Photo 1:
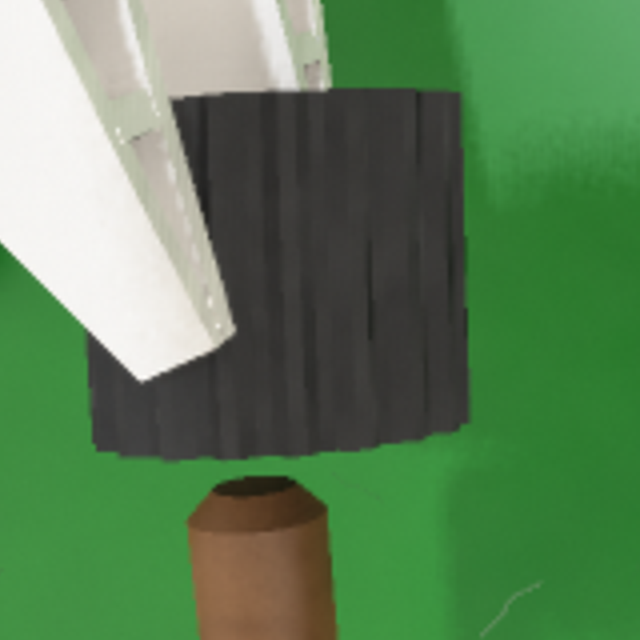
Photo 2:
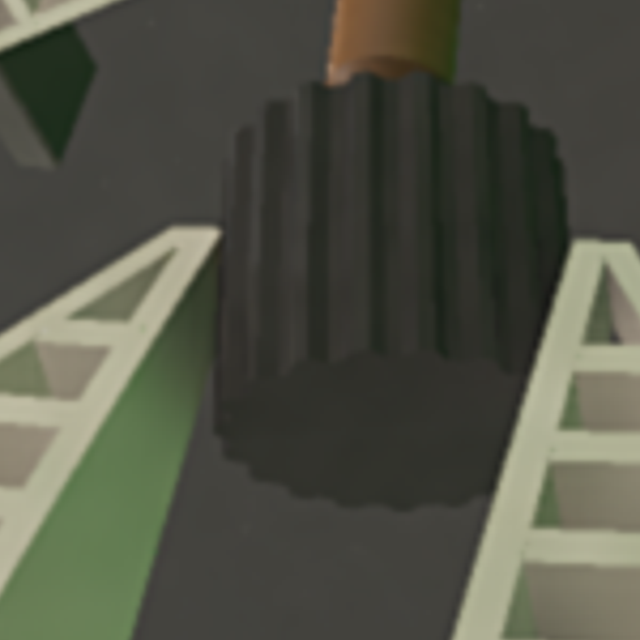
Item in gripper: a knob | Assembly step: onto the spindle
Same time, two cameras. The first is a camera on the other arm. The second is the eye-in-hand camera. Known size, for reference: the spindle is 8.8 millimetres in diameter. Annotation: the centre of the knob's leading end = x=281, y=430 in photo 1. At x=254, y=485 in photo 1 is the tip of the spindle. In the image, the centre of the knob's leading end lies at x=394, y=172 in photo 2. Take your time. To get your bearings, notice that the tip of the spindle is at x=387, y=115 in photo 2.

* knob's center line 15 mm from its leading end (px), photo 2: x=397, y=369
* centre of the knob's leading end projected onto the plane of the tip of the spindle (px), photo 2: x=398, y=131
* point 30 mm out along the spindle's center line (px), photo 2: x=353, y=528
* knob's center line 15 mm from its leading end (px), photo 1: x=270, y=181
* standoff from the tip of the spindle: 3.4 mm

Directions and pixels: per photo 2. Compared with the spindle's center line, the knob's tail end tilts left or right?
right

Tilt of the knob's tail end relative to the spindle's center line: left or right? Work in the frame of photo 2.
right
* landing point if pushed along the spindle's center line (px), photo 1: x=285, y=484

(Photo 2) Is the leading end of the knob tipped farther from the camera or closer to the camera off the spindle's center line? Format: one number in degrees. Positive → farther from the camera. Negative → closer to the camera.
2

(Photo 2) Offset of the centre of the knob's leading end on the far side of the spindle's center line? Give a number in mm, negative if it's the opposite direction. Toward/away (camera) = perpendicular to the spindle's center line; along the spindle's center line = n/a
1.8

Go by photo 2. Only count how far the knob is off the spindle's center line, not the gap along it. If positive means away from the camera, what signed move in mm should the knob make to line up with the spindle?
-1.8 mm
